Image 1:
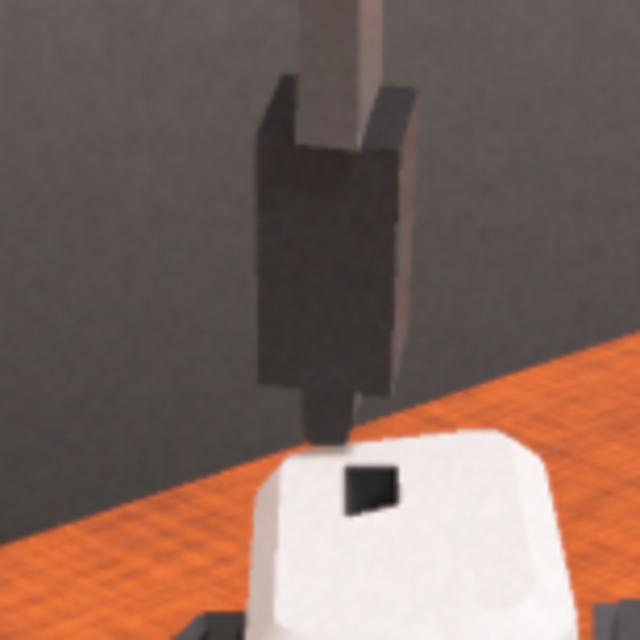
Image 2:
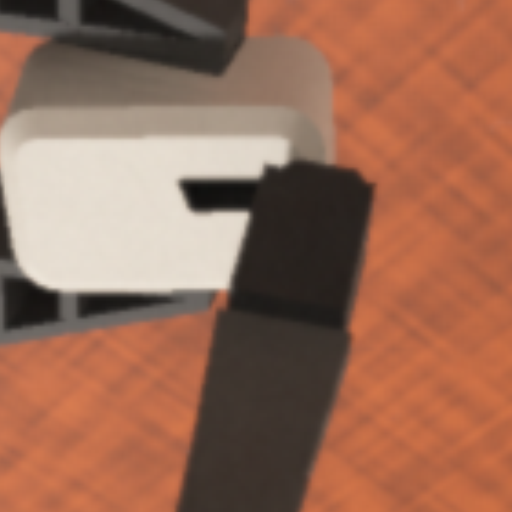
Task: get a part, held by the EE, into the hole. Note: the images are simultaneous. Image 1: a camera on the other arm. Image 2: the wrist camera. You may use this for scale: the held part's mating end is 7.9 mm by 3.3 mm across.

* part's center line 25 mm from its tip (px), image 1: [341, 46]
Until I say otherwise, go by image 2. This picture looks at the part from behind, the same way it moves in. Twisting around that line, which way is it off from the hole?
Clockwise.
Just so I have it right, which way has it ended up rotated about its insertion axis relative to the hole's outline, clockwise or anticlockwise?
Clockwise
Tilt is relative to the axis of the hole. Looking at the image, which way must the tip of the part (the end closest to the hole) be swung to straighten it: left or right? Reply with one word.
left
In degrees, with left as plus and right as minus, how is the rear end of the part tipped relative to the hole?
+6°
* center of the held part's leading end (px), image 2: [325, 174]
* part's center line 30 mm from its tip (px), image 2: [263, 411]
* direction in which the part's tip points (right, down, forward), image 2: [0.15, -0.79, 0.60]
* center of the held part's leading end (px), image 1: [333, 425]
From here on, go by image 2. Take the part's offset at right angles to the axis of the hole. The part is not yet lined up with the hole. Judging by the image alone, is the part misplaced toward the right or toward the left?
Toward the right
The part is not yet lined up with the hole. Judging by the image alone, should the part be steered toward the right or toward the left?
Toward the left
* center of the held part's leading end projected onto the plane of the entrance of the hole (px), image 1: [334, 433]
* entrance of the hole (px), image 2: [223, 195]
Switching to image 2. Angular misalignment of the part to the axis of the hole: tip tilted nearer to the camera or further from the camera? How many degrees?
nearer, 10 degrees
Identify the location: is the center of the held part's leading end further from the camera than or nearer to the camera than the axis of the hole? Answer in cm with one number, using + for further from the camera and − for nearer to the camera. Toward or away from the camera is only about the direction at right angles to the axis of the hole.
-0.38
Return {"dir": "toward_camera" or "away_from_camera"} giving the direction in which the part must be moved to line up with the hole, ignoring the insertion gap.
{"dir": "away_from_camera"}
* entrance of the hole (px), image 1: [371, 487]
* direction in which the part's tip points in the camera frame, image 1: [-0.11, 0.78, 0.62]
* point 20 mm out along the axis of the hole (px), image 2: [203, 316]
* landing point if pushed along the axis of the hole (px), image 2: [326, 171]
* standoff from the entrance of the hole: 0.06 cm
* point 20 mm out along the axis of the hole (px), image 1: [323, 165]
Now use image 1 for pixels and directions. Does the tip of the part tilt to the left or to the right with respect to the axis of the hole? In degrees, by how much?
left, 9 degrees
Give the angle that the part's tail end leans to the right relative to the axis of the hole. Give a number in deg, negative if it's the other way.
9
